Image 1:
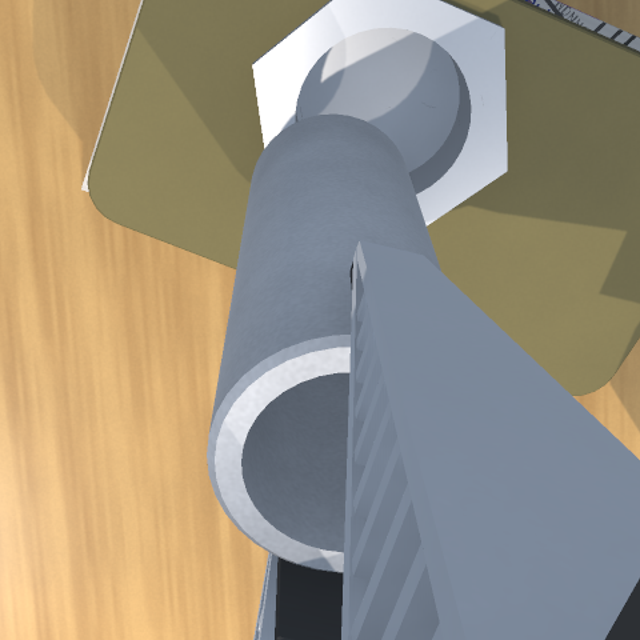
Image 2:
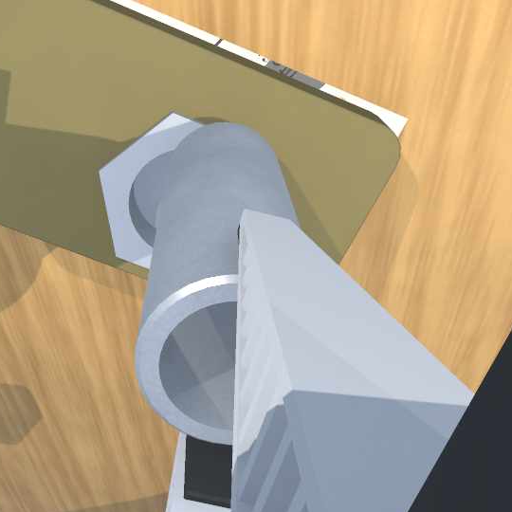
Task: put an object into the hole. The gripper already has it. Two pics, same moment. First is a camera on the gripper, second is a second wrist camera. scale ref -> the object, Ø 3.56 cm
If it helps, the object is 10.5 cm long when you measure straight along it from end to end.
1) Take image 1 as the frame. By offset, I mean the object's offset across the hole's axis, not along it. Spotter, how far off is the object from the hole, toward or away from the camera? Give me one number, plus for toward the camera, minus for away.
-11 mm
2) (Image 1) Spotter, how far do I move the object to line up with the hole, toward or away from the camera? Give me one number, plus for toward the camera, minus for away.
+11 mm
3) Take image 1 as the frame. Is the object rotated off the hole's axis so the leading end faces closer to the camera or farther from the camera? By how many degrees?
closer, 0.3°
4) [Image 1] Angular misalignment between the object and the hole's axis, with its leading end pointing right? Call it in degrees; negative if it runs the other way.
0.0
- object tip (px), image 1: (329, 193)
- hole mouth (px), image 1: (382, 119)
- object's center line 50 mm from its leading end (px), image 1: (336, 284)
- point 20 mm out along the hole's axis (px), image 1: (389, 142)
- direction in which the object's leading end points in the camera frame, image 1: [0.06, -0.47, 0.88]
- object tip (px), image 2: (223, 178)
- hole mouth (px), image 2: (186, 205)
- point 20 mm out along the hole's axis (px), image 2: (184, 228)
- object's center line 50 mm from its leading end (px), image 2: (227, 241)
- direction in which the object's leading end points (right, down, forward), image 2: [0.06, -0.46, 0.89]
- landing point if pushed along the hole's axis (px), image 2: (222, 167)
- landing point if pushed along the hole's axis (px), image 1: (328, 177)
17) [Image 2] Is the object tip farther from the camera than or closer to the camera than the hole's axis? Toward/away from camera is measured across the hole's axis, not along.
closer
